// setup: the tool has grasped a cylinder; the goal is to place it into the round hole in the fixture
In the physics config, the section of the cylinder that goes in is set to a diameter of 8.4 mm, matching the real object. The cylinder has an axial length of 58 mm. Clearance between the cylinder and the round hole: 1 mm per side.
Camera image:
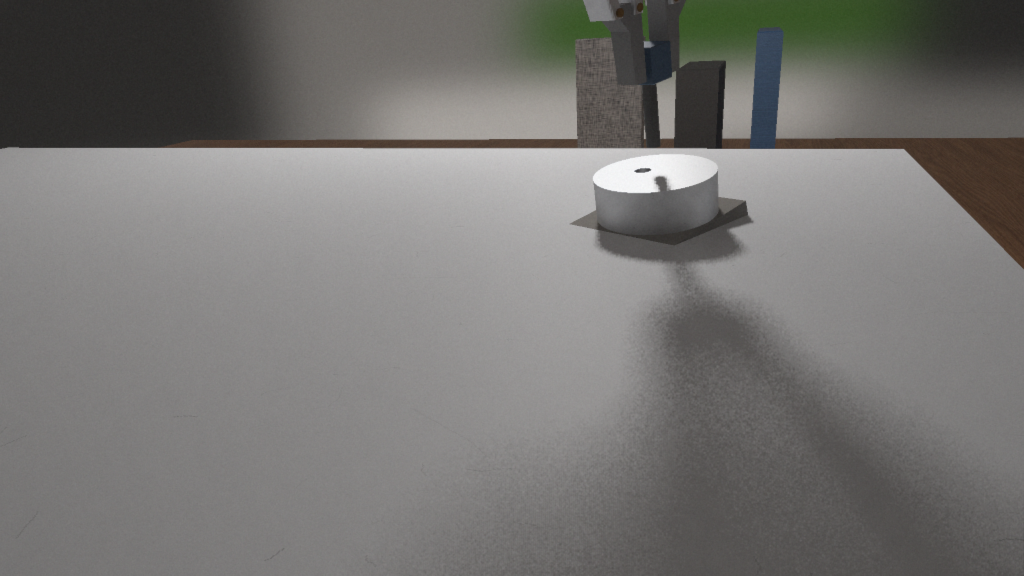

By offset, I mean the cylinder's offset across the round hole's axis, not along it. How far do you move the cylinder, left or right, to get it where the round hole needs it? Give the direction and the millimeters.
7.0 mm left
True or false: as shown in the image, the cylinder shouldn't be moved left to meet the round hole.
False
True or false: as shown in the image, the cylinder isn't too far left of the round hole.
True
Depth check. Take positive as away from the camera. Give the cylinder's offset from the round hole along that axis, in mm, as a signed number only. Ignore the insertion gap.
+8.1
